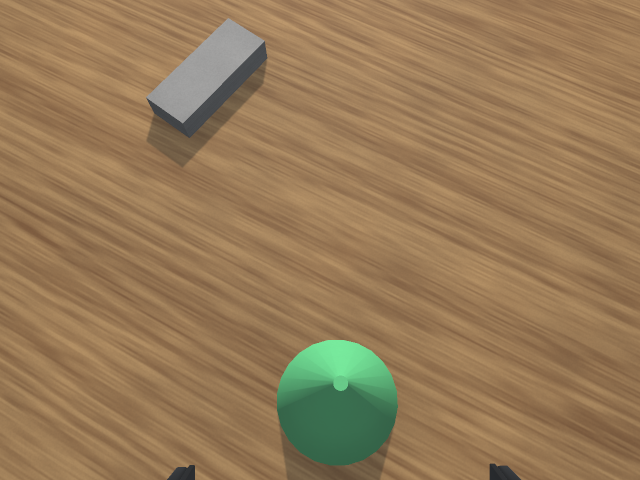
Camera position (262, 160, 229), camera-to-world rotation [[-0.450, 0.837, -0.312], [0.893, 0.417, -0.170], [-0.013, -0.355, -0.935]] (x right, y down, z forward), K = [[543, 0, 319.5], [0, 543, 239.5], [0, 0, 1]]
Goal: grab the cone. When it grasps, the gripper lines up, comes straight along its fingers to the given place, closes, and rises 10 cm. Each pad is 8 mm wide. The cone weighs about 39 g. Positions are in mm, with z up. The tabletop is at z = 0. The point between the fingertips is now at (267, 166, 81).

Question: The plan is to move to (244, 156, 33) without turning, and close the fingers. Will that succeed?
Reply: Yes

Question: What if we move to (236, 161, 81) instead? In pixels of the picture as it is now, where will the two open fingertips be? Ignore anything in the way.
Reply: (240, 356) and (513, 355)

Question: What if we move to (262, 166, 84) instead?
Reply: (203, 460) and (499, 458)

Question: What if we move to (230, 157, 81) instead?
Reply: (236, 330) and (504, 328)
